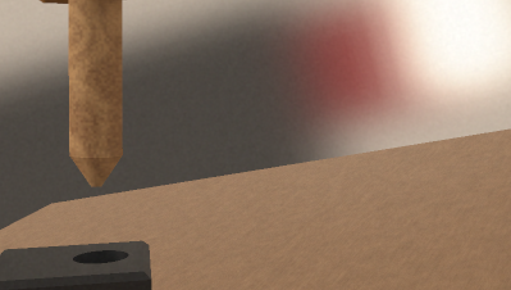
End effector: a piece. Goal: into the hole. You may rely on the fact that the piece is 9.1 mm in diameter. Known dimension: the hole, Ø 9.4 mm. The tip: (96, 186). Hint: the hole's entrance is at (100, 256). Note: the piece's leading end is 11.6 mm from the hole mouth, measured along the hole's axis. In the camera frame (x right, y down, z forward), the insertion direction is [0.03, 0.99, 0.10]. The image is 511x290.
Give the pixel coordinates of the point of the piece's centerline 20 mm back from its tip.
(95, 70)
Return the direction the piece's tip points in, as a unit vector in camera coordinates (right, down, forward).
[-0.01, 1.00, 0.09]
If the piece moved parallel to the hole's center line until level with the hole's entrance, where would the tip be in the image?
(99, 251)
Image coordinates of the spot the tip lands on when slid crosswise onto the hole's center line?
(97, 189)
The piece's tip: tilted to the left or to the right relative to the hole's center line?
Left
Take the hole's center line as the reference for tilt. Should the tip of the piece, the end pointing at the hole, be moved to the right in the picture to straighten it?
Yes
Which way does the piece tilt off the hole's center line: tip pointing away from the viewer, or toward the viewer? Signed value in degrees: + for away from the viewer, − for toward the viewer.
-0.4
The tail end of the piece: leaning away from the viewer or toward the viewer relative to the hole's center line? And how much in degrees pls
0.4° away
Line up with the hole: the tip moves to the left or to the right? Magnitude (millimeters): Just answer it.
0.1 mm right
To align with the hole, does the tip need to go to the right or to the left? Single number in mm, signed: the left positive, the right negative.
-0.1
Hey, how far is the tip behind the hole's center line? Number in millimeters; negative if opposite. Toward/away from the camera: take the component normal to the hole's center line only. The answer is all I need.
3.8
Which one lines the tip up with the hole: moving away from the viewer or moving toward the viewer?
Toward
